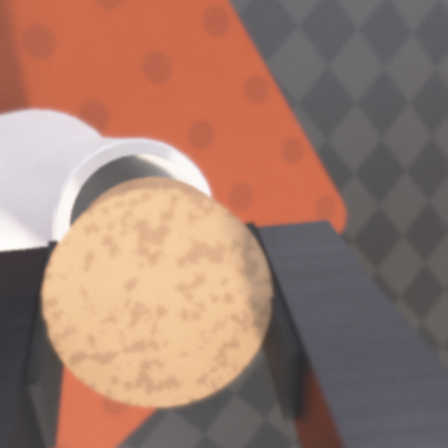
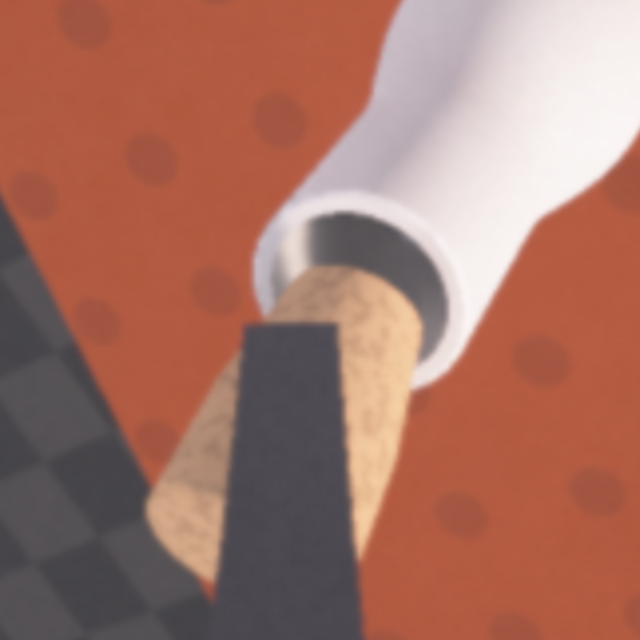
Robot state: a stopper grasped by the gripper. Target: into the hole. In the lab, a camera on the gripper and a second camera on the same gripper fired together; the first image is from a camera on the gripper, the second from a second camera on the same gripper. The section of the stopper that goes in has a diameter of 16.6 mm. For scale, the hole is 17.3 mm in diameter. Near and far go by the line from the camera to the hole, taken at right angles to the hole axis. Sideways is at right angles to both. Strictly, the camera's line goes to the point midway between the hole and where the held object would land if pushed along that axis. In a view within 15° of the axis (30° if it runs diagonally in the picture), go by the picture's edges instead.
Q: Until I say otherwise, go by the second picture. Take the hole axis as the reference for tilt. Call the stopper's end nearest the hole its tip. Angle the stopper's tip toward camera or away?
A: away
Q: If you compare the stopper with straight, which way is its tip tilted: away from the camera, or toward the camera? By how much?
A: Toward the camera, 19 degrees
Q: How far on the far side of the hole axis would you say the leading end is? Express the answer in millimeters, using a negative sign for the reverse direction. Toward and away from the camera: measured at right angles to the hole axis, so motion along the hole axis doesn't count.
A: -1
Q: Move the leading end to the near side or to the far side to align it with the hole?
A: Far side
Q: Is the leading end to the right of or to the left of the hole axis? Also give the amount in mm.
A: 1 mm right
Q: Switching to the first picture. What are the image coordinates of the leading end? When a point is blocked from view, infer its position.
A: (153, 236)
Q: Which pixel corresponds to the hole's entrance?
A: (139, 226)
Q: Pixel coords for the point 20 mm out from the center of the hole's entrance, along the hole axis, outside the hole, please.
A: (214, 255)
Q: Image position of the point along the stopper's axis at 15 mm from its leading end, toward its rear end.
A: (156, 269)
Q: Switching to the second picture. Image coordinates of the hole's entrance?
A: (358, 296)
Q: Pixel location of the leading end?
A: (355, 313)
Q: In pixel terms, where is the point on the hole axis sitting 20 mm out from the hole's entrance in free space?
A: (277, 412)
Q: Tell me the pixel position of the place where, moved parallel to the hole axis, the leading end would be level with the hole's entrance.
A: (367, 295)
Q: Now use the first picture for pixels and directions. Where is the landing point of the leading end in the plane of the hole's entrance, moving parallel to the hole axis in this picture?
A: (142, 232)
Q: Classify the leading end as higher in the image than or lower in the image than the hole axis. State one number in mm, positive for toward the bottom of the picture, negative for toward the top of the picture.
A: 1
